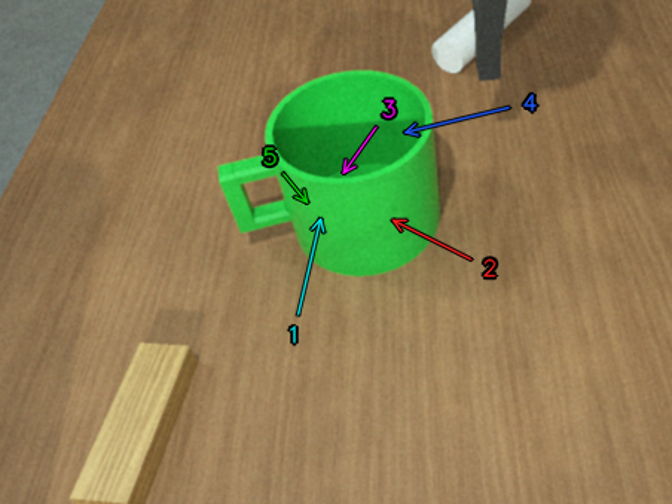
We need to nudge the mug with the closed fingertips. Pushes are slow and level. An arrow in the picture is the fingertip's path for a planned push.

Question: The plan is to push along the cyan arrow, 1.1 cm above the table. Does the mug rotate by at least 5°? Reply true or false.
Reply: true
